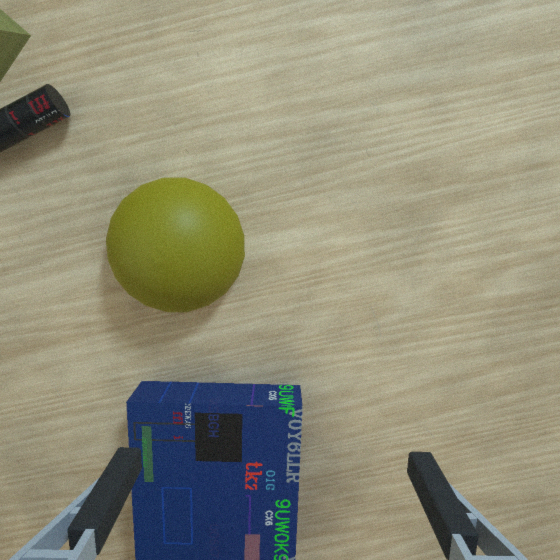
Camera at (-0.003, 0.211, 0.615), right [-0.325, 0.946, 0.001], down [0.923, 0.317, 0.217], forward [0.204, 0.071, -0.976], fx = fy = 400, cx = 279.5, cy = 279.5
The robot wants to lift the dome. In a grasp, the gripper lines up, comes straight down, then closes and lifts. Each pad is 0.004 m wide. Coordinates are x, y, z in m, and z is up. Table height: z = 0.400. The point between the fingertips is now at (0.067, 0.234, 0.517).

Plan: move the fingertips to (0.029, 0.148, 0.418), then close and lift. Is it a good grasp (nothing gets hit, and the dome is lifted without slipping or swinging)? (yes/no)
no

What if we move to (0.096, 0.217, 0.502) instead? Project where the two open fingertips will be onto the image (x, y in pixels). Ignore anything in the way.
(86, 488) and (312, 491)

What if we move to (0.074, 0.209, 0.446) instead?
(138, 352) and (302, 355)
